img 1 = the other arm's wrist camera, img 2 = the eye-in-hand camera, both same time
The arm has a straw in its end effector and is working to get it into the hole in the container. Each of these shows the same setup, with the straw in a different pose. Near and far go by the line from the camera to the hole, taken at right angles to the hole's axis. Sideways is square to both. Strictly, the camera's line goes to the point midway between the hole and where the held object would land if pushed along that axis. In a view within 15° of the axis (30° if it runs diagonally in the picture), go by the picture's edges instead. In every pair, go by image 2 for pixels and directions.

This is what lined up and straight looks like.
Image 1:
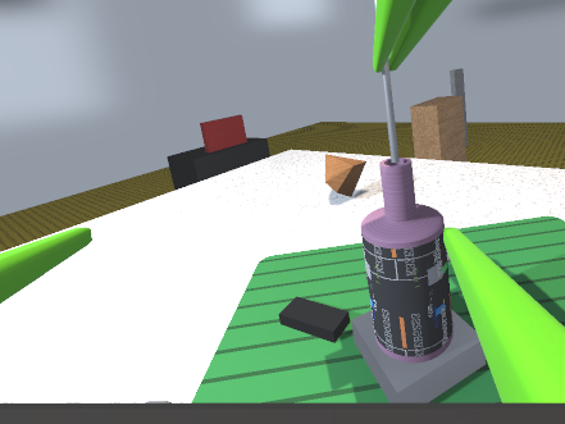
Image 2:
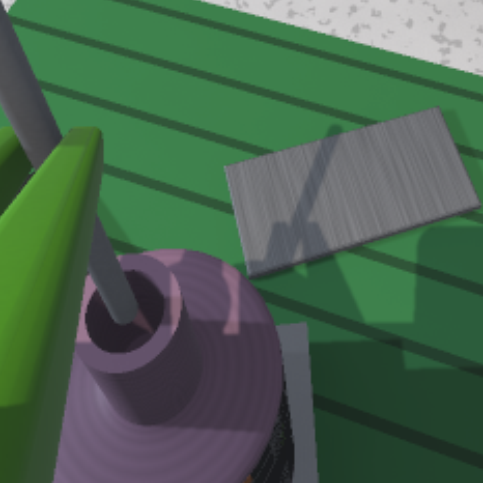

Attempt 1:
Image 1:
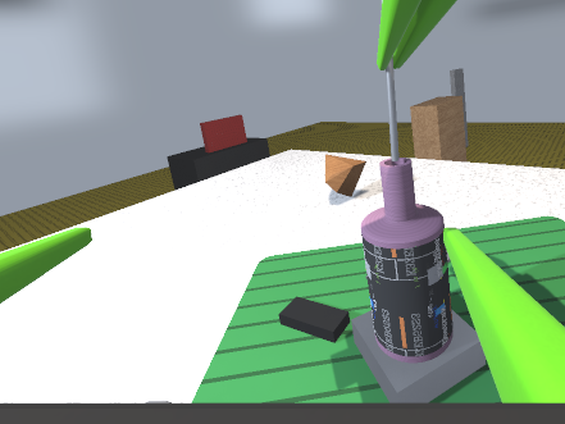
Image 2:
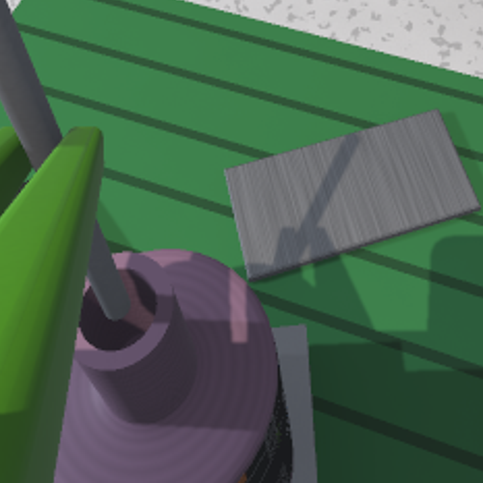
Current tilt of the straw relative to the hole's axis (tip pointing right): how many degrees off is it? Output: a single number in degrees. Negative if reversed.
-1
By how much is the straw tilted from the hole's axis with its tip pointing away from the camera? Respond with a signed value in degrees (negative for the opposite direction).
2

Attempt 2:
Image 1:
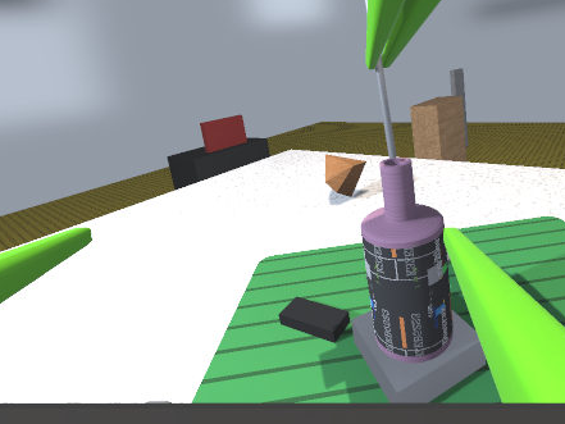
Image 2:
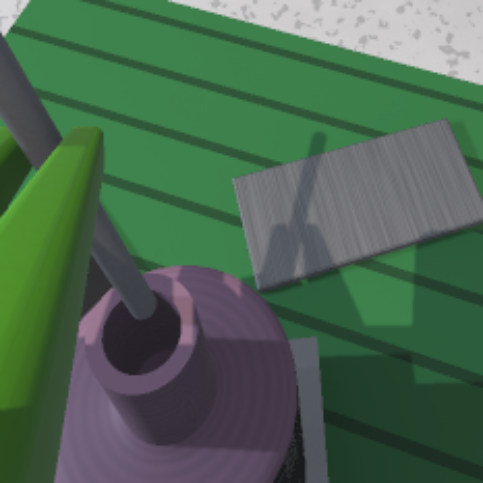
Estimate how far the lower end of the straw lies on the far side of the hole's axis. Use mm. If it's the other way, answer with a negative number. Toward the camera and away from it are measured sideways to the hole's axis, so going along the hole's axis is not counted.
3
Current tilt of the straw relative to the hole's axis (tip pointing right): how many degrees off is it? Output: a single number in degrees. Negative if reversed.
3

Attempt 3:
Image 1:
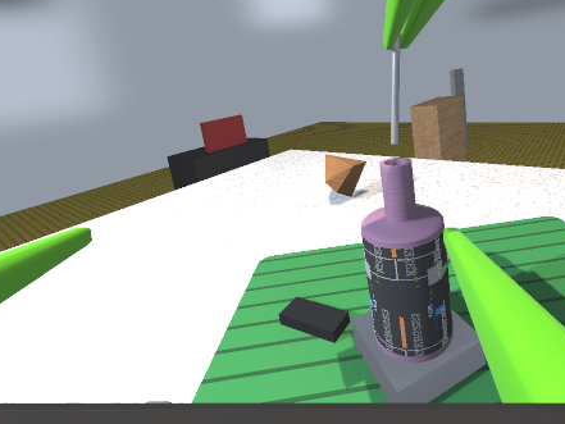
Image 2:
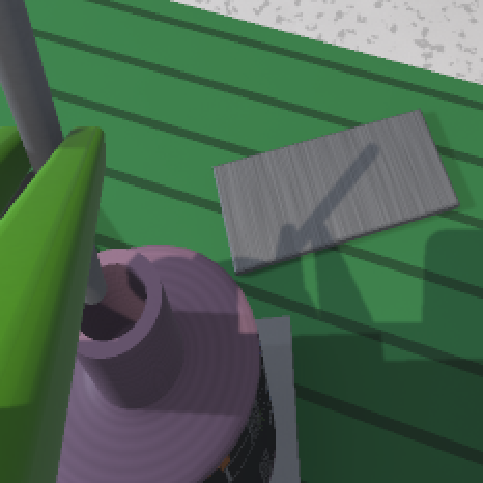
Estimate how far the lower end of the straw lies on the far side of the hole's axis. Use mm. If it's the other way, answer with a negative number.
-1
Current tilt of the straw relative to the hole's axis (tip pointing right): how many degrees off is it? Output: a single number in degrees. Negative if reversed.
-3
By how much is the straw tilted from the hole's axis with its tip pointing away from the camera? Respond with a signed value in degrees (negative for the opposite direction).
6
